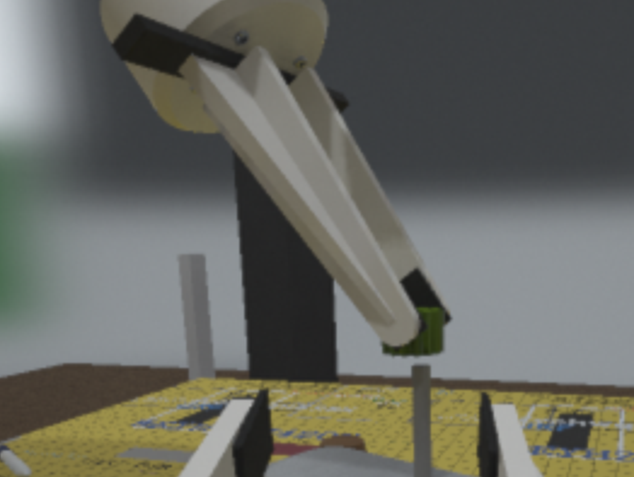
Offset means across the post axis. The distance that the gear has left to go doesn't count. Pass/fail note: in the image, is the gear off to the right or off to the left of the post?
Off to the left
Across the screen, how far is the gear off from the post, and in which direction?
2.5 mm to the left
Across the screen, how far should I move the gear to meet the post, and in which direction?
2.5 mm to the right
